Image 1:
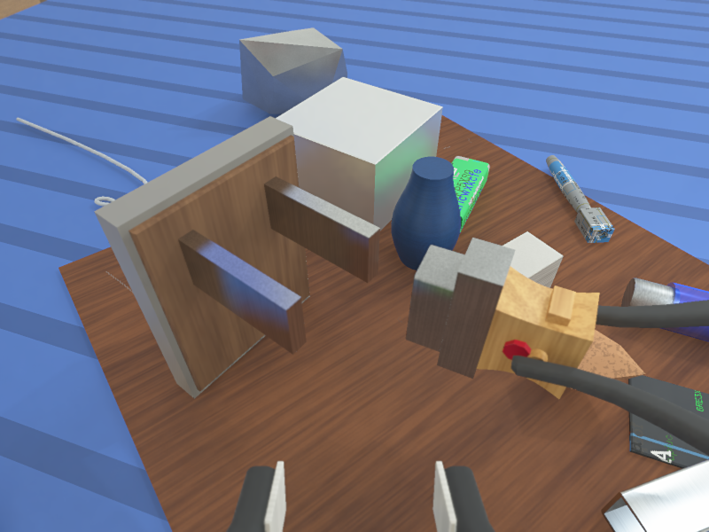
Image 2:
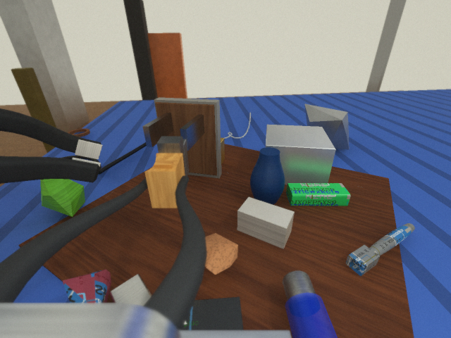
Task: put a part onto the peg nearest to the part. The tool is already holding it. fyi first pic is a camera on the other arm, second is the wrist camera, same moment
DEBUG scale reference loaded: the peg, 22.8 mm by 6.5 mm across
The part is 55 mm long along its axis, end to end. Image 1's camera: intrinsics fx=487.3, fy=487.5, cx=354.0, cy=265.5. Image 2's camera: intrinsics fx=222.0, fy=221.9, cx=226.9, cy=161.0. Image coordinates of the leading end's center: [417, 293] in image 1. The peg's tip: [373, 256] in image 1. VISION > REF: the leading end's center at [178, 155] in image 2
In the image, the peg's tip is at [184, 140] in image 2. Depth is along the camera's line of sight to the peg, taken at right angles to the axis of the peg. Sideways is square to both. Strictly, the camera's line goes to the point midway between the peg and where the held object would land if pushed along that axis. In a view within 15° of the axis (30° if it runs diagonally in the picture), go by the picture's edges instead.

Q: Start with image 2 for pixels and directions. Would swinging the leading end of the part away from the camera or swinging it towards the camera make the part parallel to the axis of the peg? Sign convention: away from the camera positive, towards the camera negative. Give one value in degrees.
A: -9
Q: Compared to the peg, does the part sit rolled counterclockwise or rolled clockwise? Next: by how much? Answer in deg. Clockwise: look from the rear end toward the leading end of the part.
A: clockwise, 1 degree
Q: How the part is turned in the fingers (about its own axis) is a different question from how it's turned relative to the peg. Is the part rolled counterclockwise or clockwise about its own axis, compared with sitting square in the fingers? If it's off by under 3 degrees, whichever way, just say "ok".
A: ok
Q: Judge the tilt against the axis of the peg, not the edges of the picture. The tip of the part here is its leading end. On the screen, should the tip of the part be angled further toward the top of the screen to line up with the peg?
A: No
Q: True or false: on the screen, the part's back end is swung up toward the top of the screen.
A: False
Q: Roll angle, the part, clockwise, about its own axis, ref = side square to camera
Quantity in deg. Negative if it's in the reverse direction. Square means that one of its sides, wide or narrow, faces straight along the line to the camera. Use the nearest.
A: -26
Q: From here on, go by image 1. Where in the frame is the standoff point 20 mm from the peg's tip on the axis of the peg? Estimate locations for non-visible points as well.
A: [420, 281]
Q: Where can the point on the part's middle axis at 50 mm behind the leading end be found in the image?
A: [561, 341]
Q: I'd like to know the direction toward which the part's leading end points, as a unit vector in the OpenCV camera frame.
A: [-0.91, -0.30, 0.29]
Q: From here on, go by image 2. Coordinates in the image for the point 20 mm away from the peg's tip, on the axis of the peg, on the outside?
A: [175, 148]
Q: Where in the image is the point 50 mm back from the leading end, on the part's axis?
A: [165, 186]
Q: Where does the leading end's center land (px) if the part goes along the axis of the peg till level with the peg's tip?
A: [186, 147]
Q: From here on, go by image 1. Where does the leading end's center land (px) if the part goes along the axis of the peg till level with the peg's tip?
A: [374, 270]
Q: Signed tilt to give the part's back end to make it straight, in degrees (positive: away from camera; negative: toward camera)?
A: -9°
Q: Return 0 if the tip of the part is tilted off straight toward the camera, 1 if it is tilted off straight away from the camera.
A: 0
